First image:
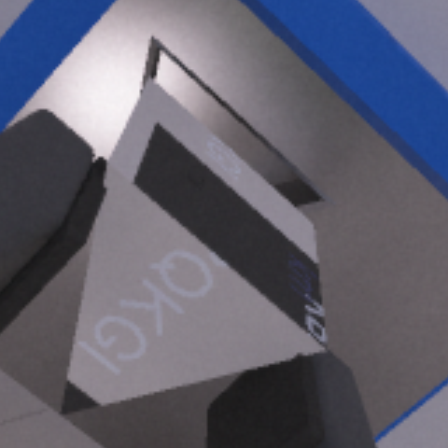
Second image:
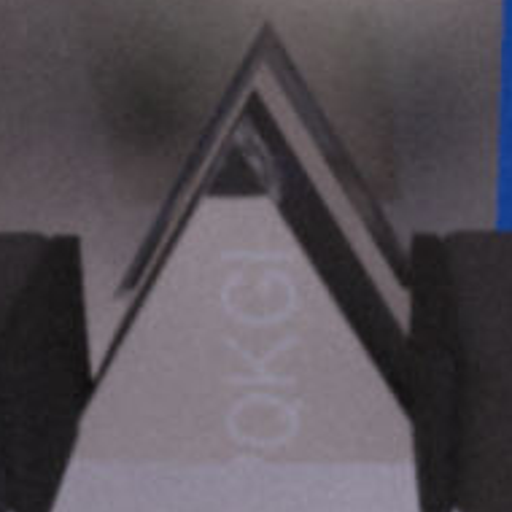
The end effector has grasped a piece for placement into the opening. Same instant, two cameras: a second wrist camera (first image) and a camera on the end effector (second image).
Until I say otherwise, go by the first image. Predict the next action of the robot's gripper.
It's lined up and straight, so push it straight in.
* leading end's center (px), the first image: (190, 195)
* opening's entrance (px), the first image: (198, 172)
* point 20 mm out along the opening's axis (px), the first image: (187, 224)
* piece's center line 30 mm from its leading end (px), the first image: (169, 291)
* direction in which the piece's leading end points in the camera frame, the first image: [0.03, -0.40, 0.92]
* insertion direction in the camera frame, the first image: [0.03, -0.40, 0.92]
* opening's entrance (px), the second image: (270, 210)
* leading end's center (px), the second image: (266, 228)
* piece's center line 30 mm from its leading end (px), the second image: (245, 337)
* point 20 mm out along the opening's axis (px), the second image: (259, 270)
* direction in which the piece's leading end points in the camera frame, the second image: [-0.01, -0.31, 0.95]
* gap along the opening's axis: 8.5 mm
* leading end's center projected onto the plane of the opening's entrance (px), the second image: (270, 205)
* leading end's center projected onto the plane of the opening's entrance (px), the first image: (195, 175)

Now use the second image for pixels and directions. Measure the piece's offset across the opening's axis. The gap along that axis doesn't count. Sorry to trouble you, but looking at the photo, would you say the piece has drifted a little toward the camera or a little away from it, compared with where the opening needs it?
toward

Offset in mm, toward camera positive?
0.6 mm
